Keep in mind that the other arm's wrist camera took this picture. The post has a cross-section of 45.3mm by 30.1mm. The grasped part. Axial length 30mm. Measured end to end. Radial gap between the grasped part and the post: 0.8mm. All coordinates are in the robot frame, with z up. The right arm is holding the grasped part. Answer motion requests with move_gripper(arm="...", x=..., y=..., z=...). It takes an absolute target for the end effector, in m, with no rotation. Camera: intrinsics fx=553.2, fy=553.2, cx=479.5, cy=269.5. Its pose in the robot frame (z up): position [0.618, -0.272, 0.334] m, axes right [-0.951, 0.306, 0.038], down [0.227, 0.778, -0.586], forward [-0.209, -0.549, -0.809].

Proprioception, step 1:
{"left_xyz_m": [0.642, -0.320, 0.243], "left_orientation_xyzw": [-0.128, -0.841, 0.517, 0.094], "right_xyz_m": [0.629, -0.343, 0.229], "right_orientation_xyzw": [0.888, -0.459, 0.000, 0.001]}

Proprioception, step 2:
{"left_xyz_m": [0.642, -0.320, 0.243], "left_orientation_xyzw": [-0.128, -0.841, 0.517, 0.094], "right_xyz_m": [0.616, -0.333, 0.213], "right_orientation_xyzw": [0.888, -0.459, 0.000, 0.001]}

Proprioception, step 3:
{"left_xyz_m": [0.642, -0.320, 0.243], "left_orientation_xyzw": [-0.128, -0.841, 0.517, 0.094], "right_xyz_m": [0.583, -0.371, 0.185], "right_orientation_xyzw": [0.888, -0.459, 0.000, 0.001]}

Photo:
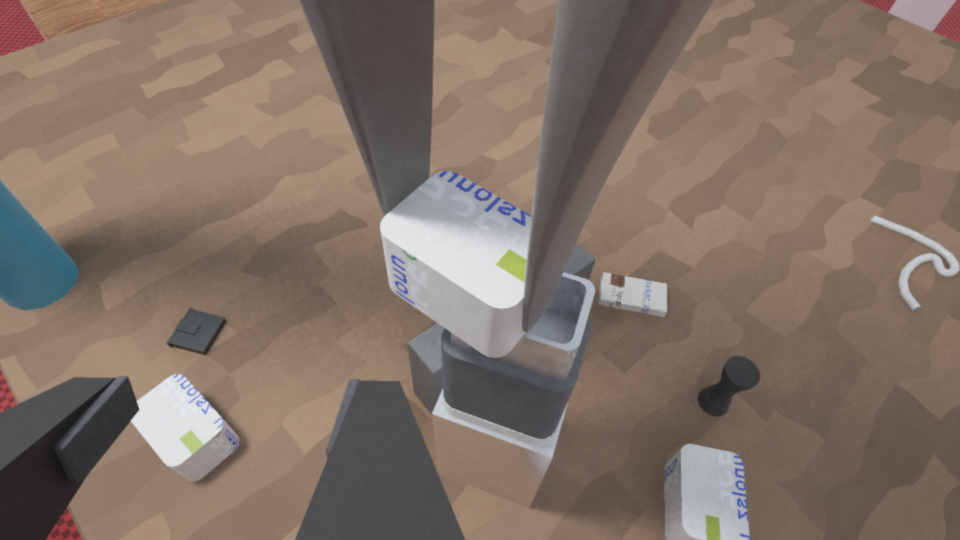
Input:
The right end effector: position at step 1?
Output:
[0.629, -0.343, 0.229]
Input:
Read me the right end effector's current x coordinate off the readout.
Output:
0.583 m
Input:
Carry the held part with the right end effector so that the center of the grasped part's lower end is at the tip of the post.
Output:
move_gripper(arm="right", x=0.565, y=-0.364, z=0.183)
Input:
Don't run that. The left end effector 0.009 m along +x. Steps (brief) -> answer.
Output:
Now at [0.642, -0.320, 0.243]
Move by [0.009, 0.000, 0.000]
x: 0.642 + 0.009 = 0.651
y: -0.320 + 0.000 = -0.320
z: 0.243 + 0.000 = 0.243
So: move_gripper(arm="left", x=0.651, y=-0.320, z=0.243)
